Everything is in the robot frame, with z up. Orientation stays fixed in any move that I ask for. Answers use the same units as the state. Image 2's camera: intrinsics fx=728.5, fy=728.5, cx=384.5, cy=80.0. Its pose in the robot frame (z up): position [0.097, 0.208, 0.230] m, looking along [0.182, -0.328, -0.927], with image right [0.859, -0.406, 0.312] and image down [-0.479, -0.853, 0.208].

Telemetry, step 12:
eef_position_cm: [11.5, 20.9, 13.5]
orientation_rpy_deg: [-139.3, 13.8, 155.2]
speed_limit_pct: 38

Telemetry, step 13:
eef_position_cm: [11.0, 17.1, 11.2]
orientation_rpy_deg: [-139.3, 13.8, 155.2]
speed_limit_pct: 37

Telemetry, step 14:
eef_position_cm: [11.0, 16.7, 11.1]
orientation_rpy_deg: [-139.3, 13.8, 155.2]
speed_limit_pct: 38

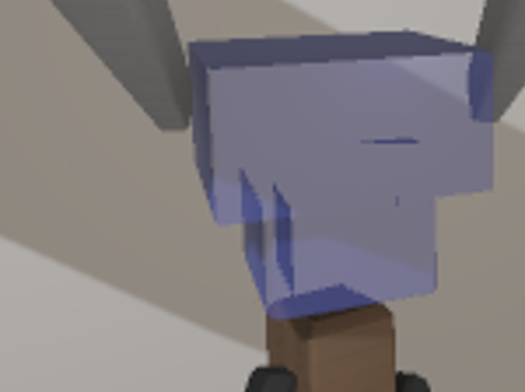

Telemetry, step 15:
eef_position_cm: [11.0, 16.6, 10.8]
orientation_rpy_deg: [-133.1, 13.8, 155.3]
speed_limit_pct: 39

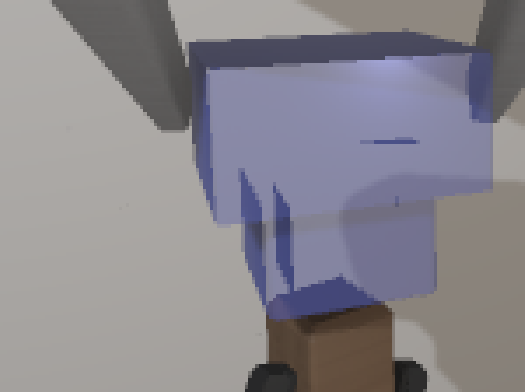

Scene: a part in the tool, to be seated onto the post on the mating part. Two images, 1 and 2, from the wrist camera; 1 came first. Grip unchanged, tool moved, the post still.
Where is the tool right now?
[11.0, 16.6, 10.8]

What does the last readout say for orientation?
[-133.1, 13.8, 155.3]
